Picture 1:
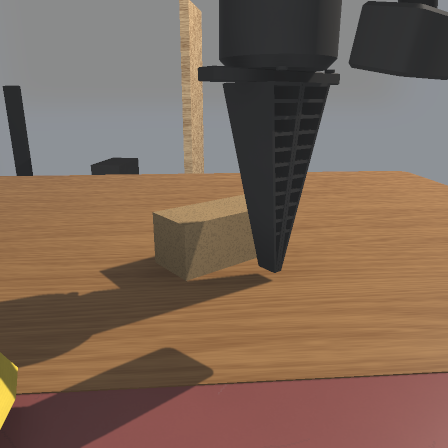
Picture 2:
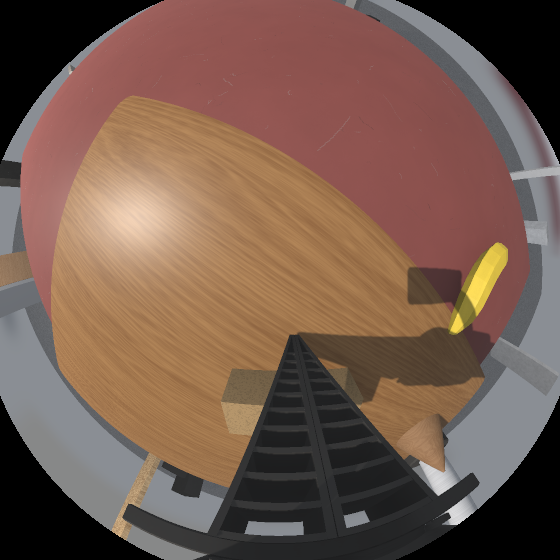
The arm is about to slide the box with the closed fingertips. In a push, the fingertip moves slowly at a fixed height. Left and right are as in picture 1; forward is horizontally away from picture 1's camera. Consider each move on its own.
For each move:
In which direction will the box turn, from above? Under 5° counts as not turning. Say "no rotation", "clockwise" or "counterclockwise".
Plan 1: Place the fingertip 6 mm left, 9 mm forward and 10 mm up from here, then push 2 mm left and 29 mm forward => counterclockwise
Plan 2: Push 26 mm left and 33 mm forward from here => no rotation
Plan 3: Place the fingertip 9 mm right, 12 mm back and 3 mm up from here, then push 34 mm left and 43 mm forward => no rotation
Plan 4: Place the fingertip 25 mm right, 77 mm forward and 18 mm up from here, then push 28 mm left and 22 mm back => no rotation
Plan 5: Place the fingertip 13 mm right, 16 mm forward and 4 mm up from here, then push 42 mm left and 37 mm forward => counterclockwise
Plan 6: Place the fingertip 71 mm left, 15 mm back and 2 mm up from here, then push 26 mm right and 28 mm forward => no rotation
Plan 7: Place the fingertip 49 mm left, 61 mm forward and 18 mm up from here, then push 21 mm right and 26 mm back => no rotation
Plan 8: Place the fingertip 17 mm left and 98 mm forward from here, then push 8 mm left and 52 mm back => clockwise
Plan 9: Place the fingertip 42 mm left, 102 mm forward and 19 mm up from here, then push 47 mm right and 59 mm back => clockwise
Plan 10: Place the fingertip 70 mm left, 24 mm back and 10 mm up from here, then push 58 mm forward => clockwise
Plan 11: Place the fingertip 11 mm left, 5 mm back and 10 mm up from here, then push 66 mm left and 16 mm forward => clockwise
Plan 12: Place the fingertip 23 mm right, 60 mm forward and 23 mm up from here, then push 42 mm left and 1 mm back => counterclockwise
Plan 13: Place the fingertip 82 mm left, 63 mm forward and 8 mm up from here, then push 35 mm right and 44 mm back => counterclockwise
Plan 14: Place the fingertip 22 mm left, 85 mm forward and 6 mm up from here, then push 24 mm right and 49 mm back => clockwise
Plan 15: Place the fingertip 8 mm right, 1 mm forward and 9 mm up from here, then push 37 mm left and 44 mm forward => counterclockwise
